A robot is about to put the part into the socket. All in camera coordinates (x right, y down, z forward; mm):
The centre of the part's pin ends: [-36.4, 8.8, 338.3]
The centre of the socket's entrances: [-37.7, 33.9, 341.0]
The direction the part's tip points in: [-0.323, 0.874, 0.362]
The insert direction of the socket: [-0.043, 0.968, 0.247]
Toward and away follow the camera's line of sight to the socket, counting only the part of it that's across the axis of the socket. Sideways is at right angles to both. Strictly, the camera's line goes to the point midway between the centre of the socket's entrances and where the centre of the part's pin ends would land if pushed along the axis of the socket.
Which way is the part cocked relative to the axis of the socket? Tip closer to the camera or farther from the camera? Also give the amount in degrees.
10° farther
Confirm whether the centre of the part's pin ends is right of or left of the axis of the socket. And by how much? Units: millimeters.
0.6 mm right
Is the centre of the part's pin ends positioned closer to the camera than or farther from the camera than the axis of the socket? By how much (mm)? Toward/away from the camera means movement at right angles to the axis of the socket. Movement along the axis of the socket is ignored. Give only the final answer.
3.6 mm farther
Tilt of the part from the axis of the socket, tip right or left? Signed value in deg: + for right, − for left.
-16
